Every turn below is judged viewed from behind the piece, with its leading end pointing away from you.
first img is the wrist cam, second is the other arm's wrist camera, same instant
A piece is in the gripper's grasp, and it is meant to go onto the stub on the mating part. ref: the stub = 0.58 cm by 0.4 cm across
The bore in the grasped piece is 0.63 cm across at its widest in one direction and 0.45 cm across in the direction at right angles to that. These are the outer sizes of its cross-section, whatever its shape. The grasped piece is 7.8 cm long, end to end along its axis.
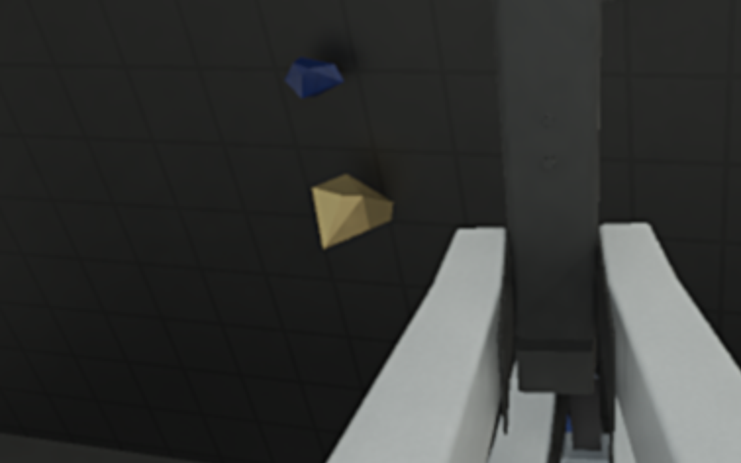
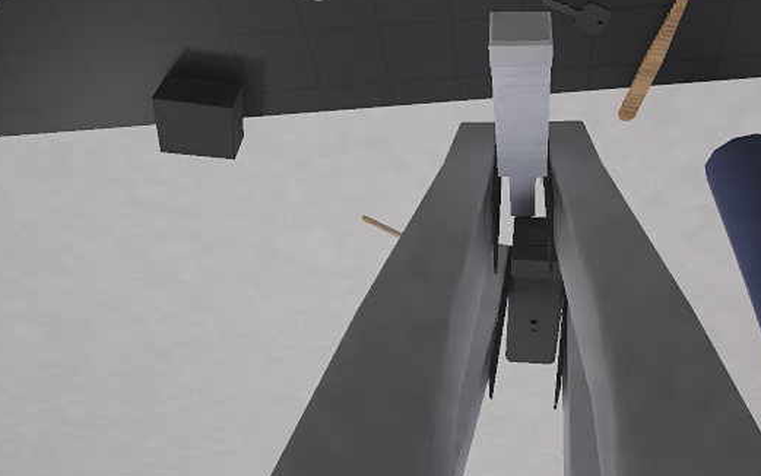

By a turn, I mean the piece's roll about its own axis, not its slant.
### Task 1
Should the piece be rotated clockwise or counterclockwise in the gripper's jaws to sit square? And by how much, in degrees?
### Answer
counterclockwise, 5 degrees
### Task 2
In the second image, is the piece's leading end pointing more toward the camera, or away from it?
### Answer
toward
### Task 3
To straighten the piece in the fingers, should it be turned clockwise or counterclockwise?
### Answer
counterclockwise
